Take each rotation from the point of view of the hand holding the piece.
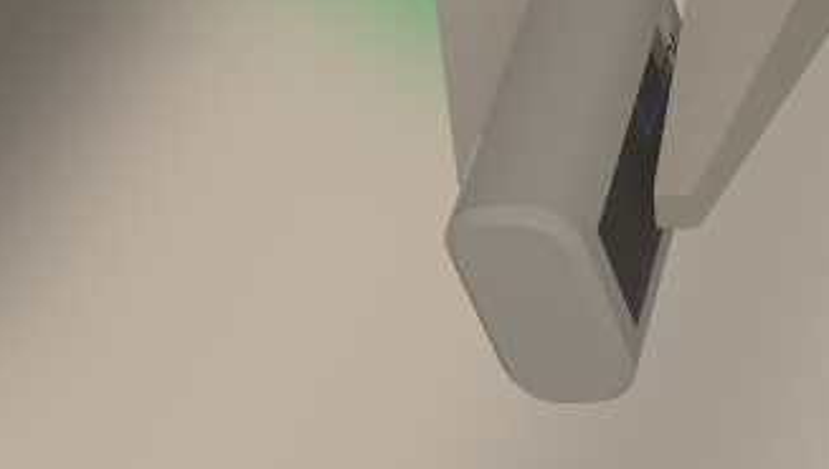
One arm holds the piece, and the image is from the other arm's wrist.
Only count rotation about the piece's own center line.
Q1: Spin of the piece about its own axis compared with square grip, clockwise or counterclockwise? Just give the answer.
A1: clockwise
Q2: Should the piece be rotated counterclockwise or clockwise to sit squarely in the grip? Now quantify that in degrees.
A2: counterclockwise, 11.9 degrees
